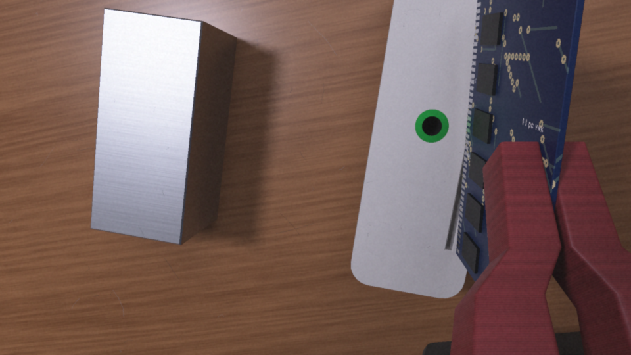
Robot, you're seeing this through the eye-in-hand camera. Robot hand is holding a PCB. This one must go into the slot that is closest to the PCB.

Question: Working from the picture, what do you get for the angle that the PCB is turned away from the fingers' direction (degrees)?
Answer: 49°
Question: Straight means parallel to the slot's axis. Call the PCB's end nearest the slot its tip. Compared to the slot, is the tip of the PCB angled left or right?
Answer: Left.
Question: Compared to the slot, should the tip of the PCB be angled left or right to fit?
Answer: Right.
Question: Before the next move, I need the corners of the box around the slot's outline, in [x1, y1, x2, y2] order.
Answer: [446, 7, 501, 247]
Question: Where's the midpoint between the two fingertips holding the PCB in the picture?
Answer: (531, 156)
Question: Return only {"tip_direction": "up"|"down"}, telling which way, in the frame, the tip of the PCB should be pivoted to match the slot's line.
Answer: {"tip_direction": "down"}
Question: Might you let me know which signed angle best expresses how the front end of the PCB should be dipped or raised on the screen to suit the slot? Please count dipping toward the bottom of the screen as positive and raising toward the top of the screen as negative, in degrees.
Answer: +7°
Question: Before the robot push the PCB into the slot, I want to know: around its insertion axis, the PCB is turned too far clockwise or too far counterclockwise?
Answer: Too far counterclockwise
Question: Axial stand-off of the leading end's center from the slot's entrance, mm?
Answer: Unclear when looking along the axis: about 4 to 24 mm. A side view would help.
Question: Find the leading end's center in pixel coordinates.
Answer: (468, 134)
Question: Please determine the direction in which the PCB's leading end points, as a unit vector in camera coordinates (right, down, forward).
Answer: [0.00, -0.27, 0.96]
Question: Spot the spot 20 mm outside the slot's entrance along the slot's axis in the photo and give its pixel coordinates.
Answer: (485, 135)
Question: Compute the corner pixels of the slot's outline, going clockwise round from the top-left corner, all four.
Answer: (494, 7), (501, 7), (452, 247), (446, 245)
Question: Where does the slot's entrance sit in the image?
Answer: (472, 132)
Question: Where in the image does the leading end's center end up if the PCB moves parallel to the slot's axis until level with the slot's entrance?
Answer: (463, 132)
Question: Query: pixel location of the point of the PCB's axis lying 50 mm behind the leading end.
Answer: (529, 170)
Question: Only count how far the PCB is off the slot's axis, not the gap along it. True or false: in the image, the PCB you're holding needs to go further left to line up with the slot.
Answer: False
